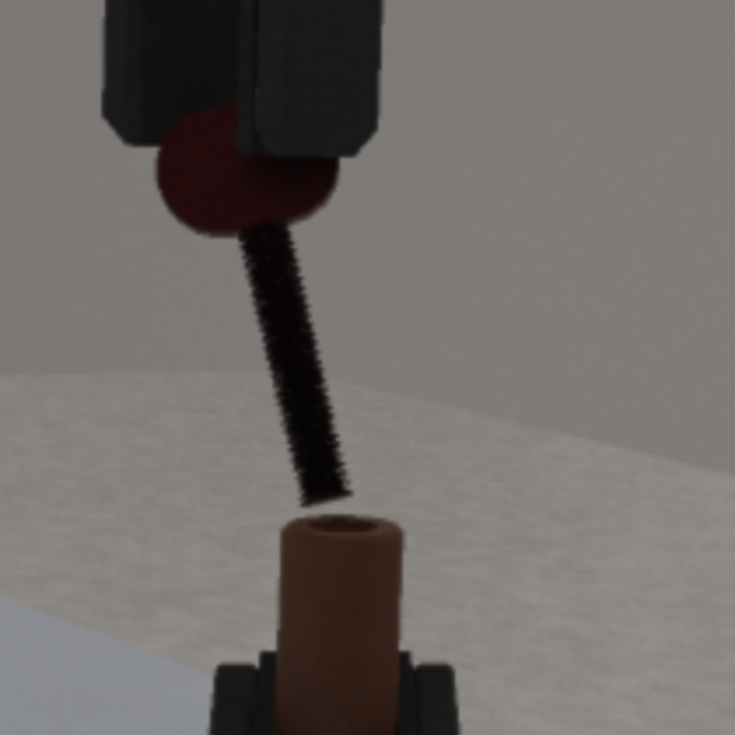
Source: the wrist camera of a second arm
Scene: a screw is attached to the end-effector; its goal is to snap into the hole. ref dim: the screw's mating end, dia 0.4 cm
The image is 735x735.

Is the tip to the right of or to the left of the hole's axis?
left
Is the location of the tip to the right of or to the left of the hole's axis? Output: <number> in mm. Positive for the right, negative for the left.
-1.1
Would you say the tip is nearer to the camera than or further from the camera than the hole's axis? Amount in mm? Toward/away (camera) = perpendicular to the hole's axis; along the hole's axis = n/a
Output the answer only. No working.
further, 3.3 mm
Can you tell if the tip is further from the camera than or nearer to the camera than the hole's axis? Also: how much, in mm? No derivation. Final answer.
further, 3.3 mm
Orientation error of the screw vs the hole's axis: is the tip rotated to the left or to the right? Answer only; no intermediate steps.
right
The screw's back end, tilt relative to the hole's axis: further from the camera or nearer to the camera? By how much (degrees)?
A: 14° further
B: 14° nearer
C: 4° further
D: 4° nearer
A
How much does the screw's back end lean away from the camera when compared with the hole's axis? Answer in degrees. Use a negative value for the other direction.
14
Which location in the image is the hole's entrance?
(342, 525)
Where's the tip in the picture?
(327, 501)
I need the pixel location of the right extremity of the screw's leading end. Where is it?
(355, 494)
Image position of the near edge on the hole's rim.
(342, 532)
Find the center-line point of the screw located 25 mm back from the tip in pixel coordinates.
(247, 161)
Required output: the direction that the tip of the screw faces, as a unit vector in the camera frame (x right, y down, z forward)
[0.25, 0.96, -0.10]
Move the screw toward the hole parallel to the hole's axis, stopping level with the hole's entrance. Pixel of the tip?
(326, 515)
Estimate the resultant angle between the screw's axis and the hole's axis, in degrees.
21°
